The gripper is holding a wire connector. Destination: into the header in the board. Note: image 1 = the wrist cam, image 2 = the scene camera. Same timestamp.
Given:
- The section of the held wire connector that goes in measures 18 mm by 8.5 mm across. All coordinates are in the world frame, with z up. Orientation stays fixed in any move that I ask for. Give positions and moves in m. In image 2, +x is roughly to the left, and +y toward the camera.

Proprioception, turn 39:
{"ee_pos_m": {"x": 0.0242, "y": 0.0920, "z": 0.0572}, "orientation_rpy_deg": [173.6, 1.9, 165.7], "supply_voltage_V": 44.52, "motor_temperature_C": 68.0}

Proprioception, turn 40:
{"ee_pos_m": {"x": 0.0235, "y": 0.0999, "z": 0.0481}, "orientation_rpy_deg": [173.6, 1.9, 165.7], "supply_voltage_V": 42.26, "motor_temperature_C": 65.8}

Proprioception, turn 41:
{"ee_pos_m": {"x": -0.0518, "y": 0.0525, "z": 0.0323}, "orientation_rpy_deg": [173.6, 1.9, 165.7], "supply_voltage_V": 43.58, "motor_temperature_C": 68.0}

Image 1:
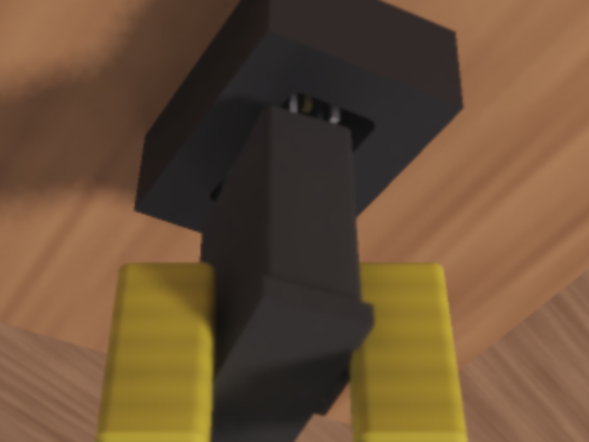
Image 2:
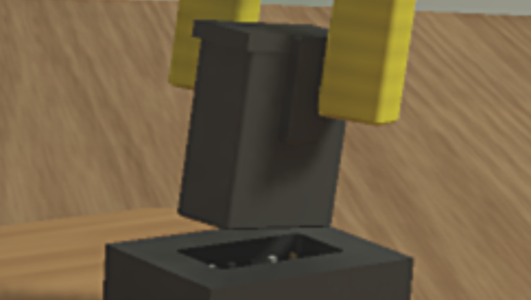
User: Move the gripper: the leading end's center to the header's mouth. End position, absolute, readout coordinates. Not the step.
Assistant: {"x": -0.0529, "y": 0.0538, "z": 0.0292}

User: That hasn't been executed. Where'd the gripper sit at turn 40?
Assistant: {"x": 0.0235, "y": 0.0999, "z": 0.0481}
